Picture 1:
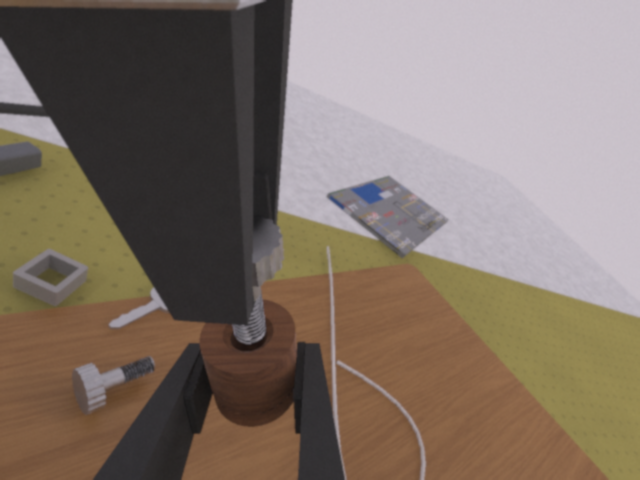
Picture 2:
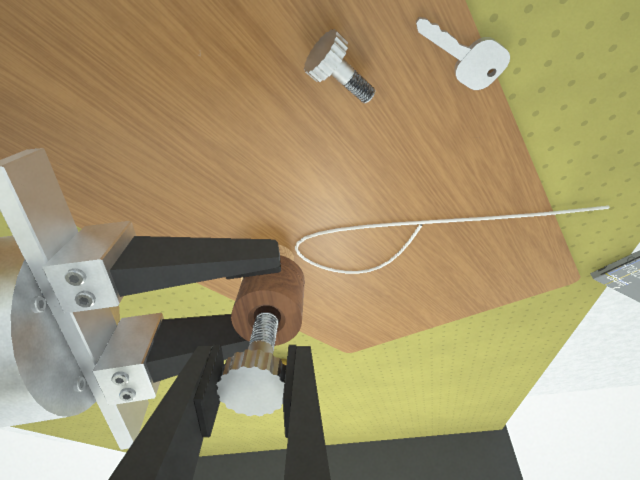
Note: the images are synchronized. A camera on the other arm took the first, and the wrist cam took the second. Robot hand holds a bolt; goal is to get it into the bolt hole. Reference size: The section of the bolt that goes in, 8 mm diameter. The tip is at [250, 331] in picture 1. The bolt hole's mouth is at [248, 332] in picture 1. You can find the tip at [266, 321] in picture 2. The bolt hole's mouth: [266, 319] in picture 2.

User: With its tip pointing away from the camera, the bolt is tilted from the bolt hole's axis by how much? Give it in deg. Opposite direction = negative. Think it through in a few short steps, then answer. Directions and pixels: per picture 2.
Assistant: If it were straight, the bolt would be seen about 40° from end-on
It's seen about 40° from end-on
Its rear end leans 40 - 40 = 0°
So: 0
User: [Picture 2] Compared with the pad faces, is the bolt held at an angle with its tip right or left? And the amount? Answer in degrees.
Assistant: 0°
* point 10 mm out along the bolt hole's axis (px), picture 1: [243, 304]
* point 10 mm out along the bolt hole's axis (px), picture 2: [262, 340]
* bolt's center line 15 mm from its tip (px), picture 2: [260, 353]
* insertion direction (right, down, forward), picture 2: [0.00, -0.46, 0.89]
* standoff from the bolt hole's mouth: 0.2 mm
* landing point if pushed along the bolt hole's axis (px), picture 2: [266, 320]
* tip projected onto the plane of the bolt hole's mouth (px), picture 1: [250, 332]
